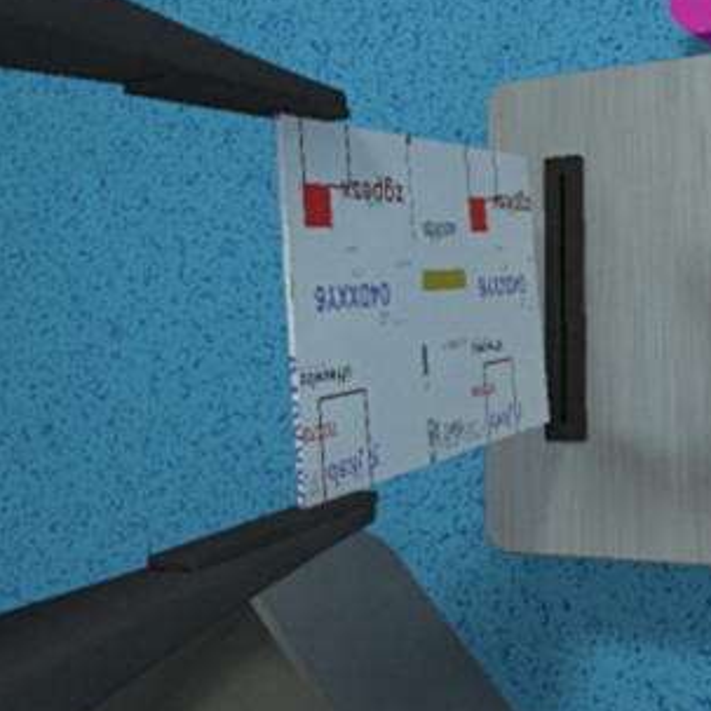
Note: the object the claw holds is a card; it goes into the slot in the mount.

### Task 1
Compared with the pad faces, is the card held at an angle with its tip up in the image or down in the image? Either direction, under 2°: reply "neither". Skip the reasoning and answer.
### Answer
neither
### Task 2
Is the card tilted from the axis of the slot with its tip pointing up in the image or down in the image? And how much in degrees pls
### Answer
up, 8°
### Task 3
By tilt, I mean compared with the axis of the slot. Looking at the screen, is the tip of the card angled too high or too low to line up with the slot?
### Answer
Too high
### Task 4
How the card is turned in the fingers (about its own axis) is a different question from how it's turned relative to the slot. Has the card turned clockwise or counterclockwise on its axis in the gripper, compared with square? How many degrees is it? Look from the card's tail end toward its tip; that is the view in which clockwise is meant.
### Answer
0°
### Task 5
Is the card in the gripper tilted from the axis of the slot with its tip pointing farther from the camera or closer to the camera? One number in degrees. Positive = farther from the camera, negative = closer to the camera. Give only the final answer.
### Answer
2
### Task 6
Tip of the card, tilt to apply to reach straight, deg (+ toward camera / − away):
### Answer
2°
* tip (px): (535, 287)
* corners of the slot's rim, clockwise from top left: (559, 177), (564, 176), (566, 418), (561, 418)
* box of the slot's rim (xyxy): [559, 176, 566, 418]
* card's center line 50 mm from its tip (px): (416, 297)
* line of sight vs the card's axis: 23°
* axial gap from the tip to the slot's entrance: 15.2 mm
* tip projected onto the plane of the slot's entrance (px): (563, 295)
